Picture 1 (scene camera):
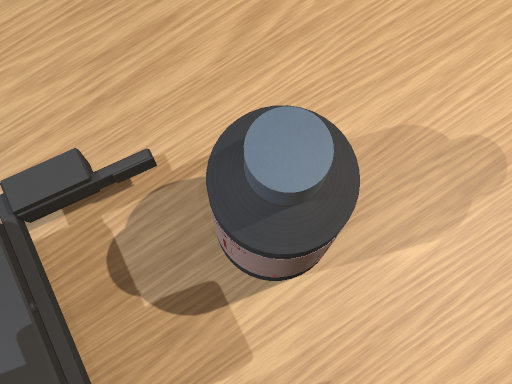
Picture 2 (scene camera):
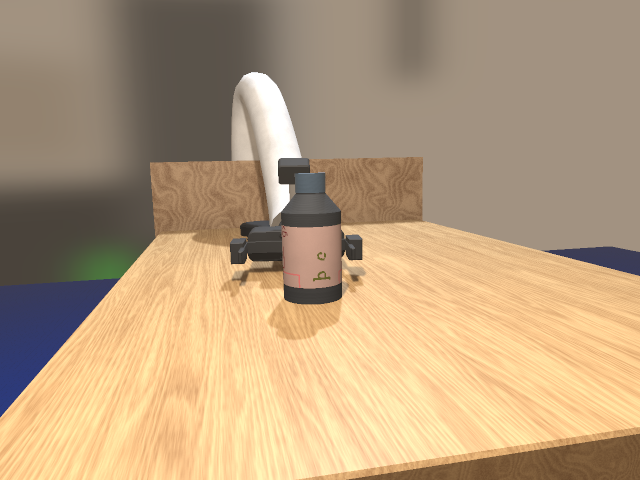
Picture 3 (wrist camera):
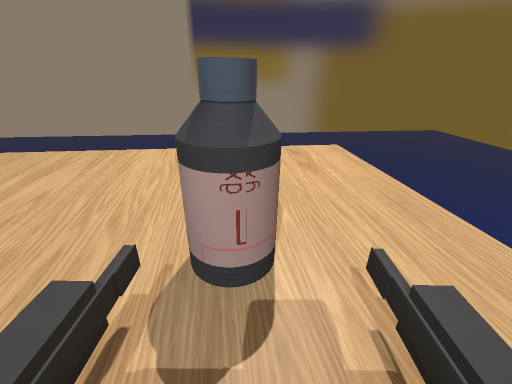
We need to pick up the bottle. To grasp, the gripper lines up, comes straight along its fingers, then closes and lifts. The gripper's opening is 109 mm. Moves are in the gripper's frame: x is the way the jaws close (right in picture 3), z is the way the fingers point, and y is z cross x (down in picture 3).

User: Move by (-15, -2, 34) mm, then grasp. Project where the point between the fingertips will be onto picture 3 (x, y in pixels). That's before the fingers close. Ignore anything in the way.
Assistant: (229, 214)

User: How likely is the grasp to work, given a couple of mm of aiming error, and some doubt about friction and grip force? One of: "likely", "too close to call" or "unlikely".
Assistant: likely

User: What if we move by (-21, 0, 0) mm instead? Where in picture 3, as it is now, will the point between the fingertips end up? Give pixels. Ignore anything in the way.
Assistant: (209, 255)

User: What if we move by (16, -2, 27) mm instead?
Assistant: (282, 221)
